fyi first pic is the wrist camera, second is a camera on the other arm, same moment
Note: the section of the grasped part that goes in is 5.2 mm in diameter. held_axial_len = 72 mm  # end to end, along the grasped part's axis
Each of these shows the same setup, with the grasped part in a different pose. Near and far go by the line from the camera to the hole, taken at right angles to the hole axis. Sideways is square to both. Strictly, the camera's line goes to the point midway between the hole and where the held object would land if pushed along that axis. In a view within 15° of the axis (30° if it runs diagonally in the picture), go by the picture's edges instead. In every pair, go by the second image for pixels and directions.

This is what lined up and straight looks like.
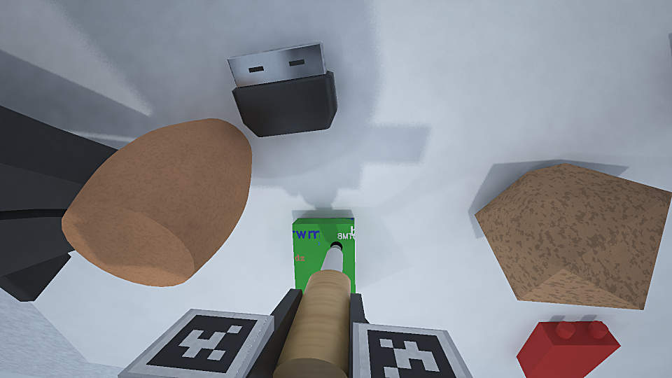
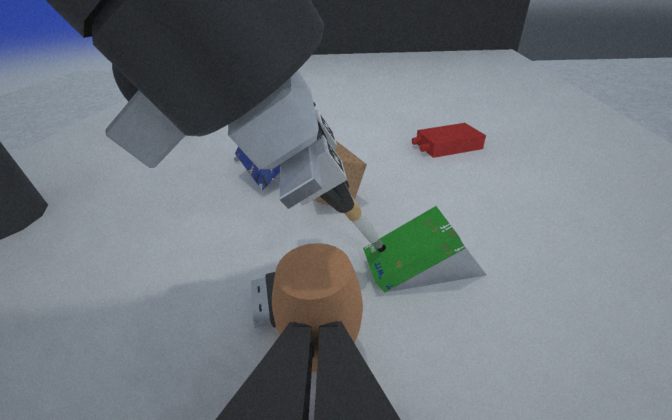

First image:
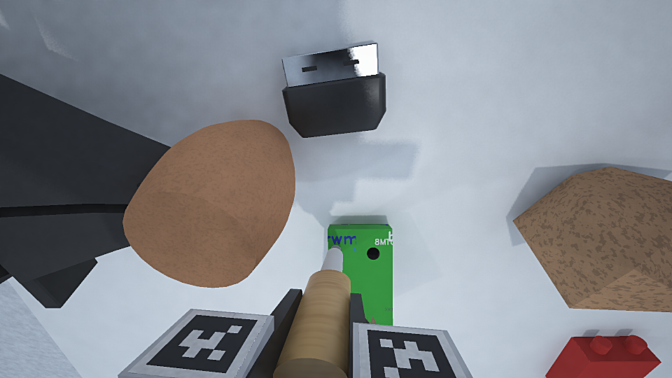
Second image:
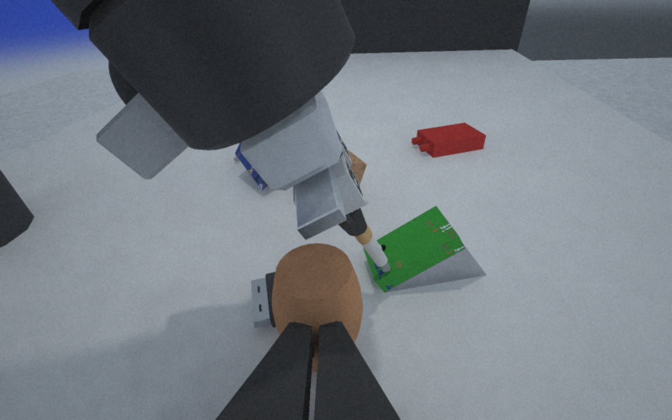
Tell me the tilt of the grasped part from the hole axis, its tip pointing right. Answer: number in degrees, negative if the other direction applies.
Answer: -4

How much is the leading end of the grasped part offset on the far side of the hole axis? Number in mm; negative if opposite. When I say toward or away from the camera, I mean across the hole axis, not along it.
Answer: -16

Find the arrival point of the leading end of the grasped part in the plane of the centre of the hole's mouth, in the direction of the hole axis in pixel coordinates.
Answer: (387, 269)
